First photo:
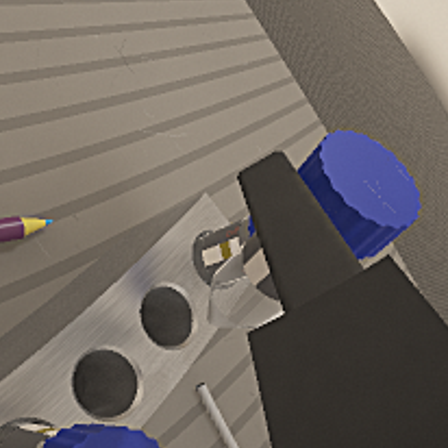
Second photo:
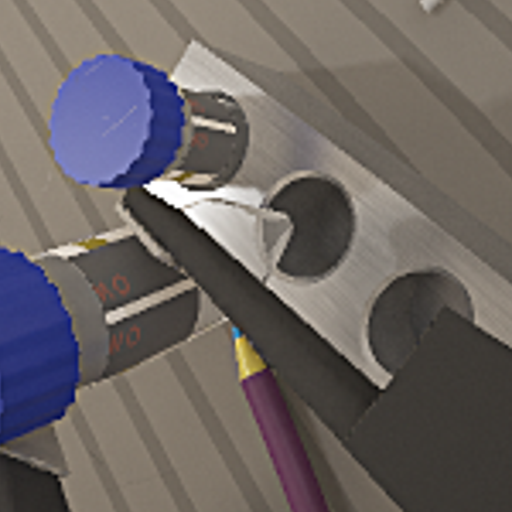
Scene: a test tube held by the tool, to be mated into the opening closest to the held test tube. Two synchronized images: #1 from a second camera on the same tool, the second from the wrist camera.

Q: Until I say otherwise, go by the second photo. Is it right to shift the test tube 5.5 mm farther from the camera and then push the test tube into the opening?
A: Not yet. Swing the test tube's tail end 16.6° up in the image and 9.3° closer to the camera, pivoting on its tip. Then make that move, and guide it straight in.
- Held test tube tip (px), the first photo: (214, 319)
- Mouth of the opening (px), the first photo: (170, 315)
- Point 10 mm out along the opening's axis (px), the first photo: (187, 311)
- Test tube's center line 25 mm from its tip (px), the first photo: (250, 290)
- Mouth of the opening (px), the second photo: (304, 227)
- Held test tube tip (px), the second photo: (281, 226)
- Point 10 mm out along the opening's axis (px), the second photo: (287, 227)
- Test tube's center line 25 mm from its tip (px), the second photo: (209, 260)
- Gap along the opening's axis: 24.7 mm
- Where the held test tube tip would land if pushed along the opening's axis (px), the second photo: (323, 226)
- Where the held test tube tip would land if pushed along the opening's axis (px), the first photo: (169, 329)

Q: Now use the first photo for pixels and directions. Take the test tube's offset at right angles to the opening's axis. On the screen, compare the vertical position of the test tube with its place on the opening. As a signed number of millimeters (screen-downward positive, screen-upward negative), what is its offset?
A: +5.2 mm

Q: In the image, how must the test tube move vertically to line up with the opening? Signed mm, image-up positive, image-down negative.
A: +5.2 mm
